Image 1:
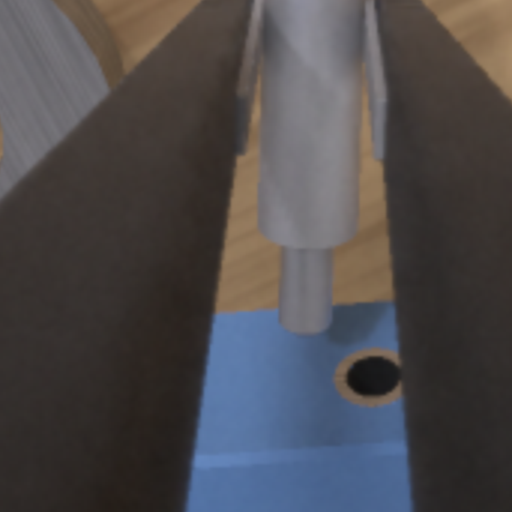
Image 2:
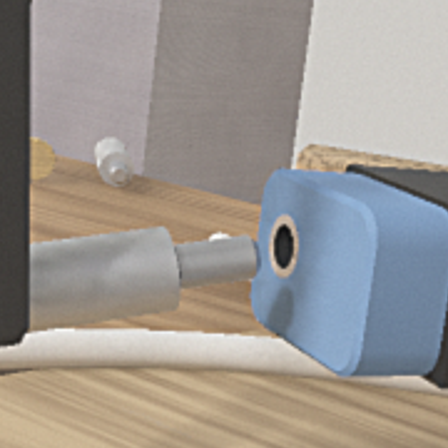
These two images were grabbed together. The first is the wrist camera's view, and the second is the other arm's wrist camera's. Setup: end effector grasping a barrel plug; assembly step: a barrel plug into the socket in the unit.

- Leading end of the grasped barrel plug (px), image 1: (304, 327)
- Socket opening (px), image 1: (373, 376)
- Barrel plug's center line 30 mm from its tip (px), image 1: (312, 44)
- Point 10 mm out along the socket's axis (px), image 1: (365, 298)
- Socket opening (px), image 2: (283, 246)
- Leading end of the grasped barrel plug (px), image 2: (256, 256)
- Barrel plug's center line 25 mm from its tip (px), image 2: (50, 285)
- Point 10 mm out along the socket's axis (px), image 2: (212, 243)
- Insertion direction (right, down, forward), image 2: [0.83, 0.00, 0.56]
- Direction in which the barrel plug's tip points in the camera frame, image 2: [0.90, -0.16, 0.41]
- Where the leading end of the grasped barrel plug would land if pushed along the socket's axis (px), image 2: (306, 257)
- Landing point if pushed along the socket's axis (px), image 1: (311, 382)

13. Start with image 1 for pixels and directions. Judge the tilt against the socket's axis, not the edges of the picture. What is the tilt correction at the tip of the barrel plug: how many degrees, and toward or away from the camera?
11° away from the camera

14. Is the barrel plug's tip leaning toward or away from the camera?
It's leaning toward the camera.

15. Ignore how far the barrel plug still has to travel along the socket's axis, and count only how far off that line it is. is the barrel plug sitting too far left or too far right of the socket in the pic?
too far left

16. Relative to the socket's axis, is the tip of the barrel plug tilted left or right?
Left
